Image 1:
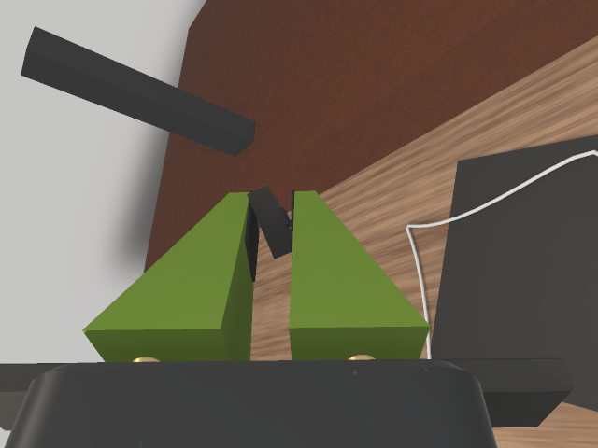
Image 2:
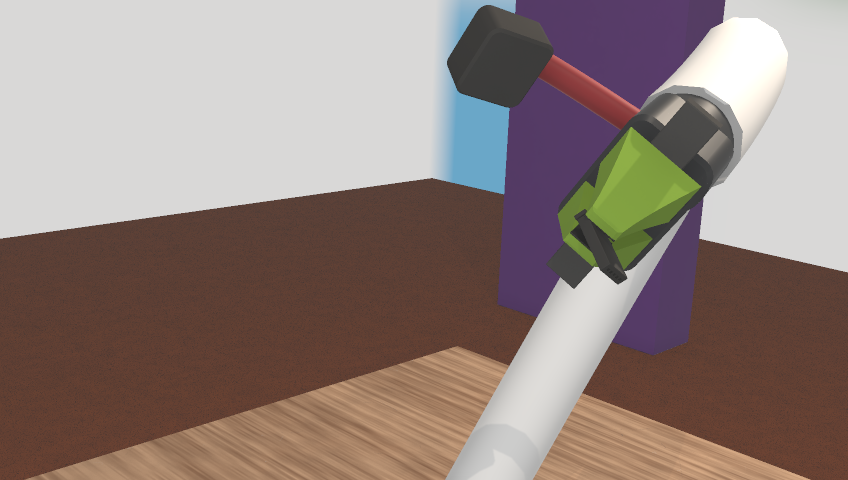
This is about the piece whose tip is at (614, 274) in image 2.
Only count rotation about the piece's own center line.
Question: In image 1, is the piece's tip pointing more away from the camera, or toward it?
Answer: Away
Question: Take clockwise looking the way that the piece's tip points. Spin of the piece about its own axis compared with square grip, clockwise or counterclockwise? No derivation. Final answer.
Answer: Counterclockwise
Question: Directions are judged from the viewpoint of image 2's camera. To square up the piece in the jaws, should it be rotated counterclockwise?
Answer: Yes
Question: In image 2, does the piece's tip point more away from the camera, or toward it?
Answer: Toward
